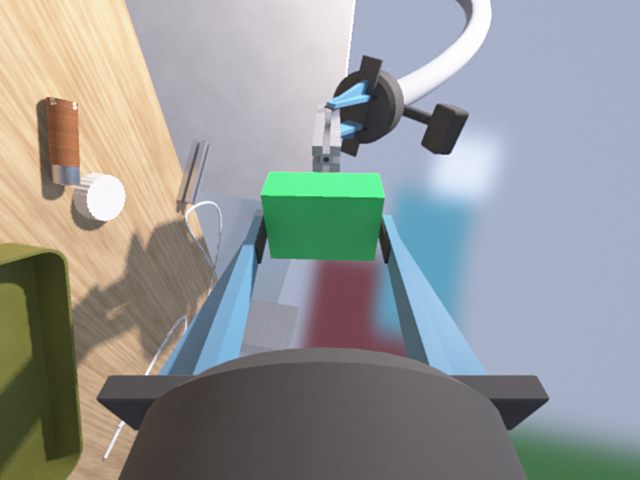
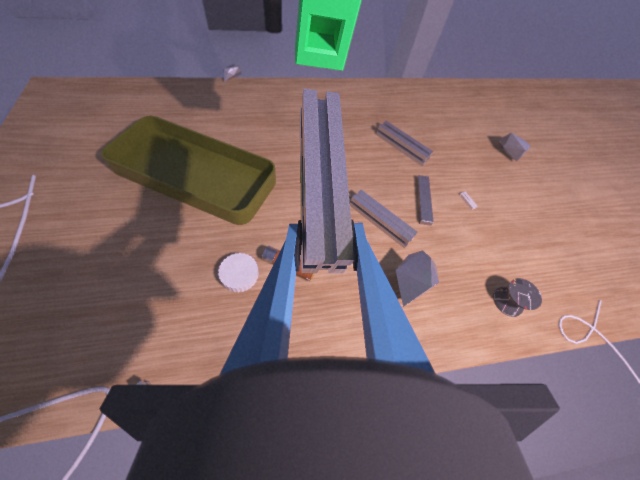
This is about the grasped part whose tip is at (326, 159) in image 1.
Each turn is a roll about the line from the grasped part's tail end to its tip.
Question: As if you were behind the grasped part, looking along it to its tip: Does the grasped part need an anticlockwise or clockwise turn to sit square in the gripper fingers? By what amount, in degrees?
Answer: 11 deg anticlockwise
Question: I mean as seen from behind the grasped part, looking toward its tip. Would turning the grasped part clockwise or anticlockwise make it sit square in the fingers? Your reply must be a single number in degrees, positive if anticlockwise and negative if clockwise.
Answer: 11
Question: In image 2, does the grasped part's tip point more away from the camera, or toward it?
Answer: away
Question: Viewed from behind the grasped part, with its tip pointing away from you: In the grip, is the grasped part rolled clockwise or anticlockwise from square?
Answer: clockwise
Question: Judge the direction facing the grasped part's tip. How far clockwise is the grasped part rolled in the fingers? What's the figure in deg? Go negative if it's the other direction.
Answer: -11
